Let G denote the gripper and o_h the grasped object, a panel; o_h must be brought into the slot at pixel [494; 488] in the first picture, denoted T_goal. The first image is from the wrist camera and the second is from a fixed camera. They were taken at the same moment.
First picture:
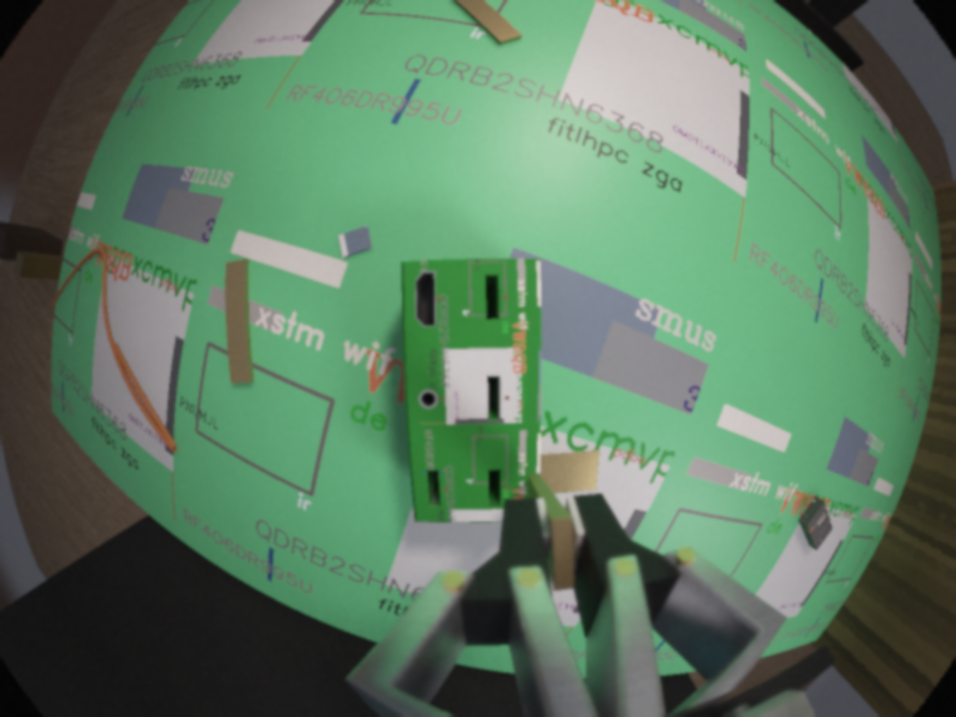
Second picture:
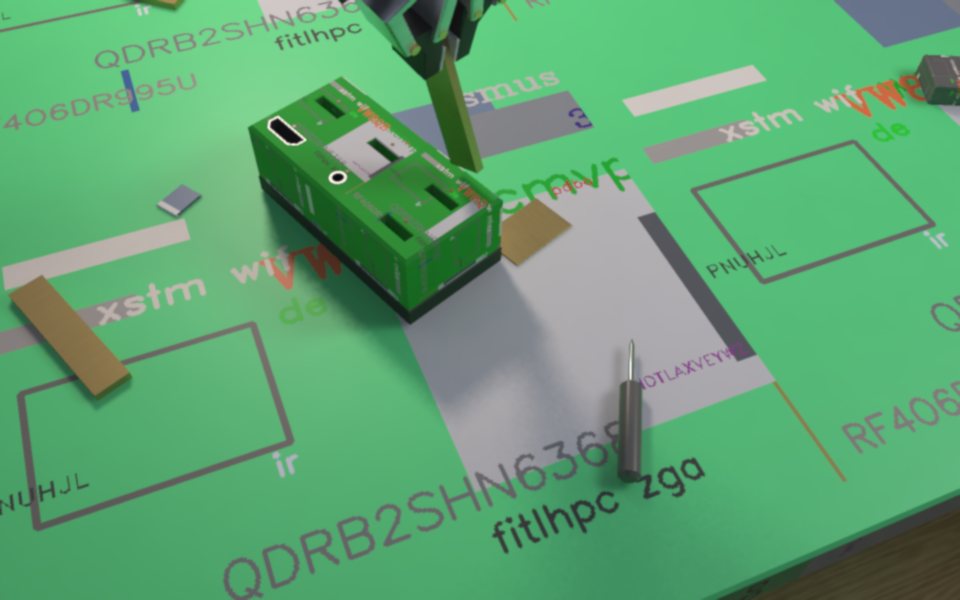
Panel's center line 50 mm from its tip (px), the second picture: [441, 78]
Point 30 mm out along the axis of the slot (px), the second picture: [440, 152]
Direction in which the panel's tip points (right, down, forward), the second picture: [0.23, 0.71, 0.67]
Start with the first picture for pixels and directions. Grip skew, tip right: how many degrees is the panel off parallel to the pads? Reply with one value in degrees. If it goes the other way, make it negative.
3
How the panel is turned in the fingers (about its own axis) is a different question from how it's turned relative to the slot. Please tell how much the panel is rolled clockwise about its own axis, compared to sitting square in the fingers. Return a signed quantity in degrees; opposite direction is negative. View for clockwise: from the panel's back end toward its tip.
-4
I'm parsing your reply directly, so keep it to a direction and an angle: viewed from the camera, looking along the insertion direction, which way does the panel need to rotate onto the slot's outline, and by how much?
clockwise 4°
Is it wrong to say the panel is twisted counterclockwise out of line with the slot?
No
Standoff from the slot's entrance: 8.4 mm
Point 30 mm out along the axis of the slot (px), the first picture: [497, 520]
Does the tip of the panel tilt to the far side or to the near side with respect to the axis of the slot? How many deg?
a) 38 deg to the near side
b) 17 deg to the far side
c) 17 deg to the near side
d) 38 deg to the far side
b
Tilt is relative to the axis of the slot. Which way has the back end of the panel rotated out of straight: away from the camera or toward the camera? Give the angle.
Toward the camera, 17°
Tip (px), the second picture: [467, 166]
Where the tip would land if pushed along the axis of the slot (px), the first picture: [531, 485]
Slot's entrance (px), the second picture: [441, 197]
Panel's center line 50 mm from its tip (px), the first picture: [546, 519]
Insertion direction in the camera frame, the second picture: [-0.02, 0.61, 0.80]
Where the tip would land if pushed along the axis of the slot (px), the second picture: [467, 178]
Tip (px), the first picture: [534, 492]
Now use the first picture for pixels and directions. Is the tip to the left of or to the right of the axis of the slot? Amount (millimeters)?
Right, 18.0 mm
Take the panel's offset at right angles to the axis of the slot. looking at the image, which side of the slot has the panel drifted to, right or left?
right
